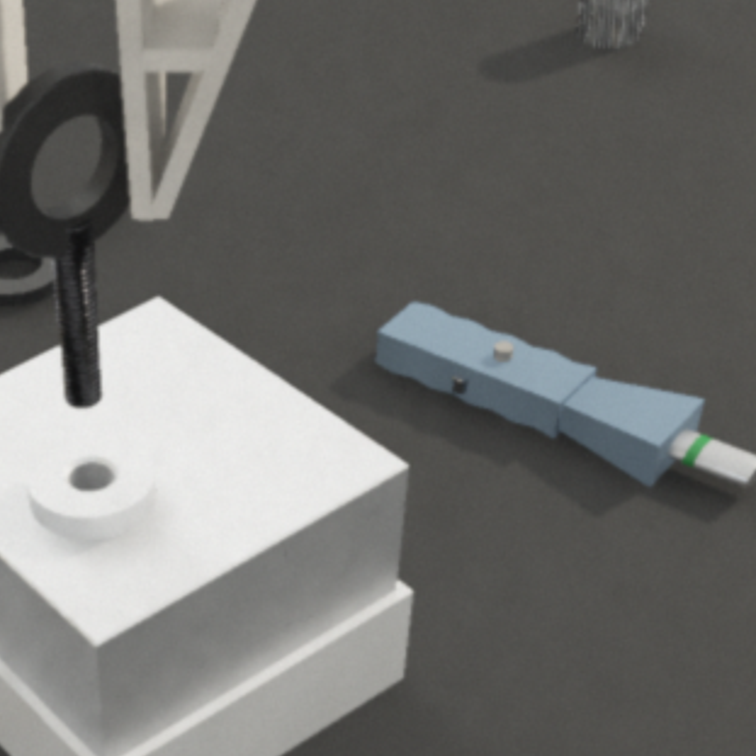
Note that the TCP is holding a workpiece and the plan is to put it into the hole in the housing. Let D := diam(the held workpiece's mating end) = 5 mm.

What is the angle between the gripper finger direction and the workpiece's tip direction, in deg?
0°
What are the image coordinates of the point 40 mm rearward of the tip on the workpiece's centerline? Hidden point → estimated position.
x=62, y=98
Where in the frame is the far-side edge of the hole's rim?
x=89, y=458
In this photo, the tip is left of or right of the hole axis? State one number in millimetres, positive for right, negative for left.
0
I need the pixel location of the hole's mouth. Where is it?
x=90, y=473
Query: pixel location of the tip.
x=83, y=398
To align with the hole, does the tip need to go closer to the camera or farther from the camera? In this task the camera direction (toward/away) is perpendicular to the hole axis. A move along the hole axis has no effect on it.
Closer
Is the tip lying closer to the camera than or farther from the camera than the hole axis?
Farther
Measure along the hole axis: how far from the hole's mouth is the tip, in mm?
11 mm
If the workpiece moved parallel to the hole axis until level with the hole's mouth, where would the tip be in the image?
x=88, y=467
